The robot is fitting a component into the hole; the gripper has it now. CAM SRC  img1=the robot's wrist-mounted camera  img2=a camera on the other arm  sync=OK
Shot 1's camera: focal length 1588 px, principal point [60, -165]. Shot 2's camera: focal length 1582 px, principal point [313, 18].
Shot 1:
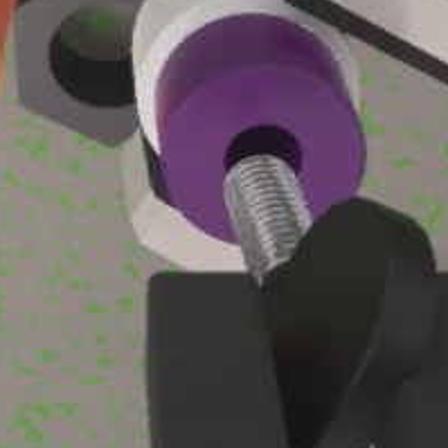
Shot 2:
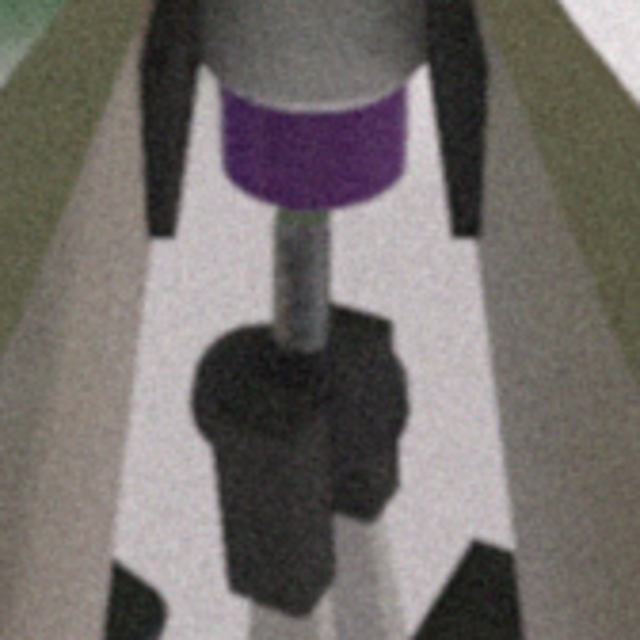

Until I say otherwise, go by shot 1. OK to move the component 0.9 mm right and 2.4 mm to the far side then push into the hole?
No. Swing the component's rear end 4° left and 2° to the near side, pivoting on its tip. Then make that move, and slide it straight in.
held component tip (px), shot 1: [259, 185]
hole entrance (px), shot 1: [264, 160]
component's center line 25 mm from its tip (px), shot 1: [331, 390]
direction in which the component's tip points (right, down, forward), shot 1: [-0.07, -0.33, 0.94]
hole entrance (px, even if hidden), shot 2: [314, 160]
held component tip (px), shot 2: [302, 215]
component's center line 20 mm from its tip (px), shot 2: [300, 384]
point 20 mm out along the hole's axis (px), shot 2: [314, 329]
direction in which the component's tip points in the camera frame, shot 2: [0.01, -0.92, -0.39]
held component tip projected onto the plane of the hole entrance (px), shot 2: [301, 148]
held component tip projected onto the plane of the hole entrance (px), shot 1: [248, 138]

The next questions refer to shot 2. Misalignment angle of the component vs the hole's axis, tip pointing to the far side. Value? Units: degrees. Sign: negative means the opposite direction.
4

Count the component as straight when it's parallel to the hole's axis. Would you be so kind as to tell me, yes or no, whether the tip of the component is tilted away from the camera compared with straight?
Yes
